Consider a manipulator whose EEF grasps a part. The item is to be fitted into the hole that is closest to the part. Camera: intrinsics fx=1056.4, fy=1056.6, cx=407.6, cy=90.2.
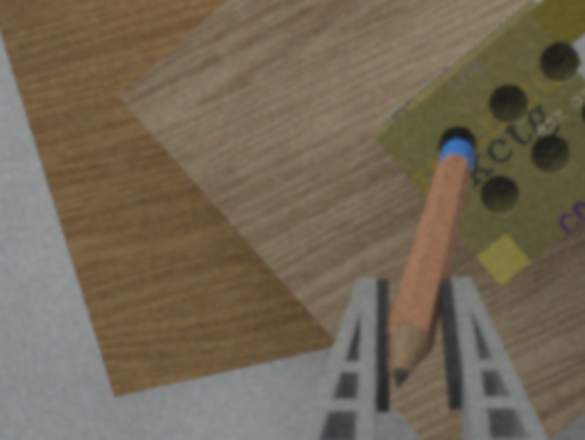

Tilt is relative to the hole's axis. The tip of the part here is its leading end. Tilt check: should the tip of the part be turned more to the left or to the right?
left

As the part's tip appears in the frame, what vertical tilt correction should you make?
Tip tilted down

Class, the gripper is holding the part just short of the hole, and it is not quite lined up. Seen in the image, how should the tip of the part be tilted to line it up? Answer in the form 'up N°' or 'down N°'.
down 6°
